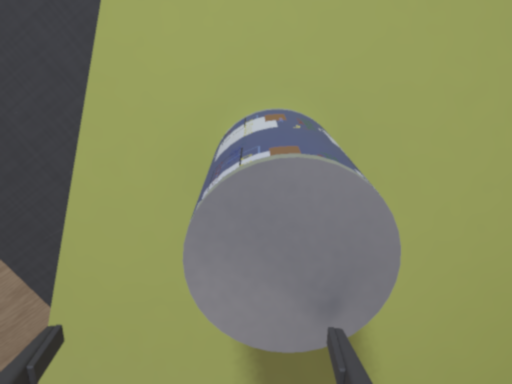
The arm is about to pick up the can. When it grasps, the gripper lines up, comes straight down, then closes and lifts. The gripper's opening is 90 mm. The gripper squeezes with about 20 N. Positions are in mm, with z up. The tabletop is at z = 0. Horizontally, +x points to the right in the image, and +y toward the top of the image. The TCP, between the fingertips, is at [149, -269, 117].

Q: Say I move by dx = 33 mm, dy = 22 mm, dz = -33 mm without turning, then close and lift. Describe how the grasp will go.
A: It's held firmly, and lifts cleanly.
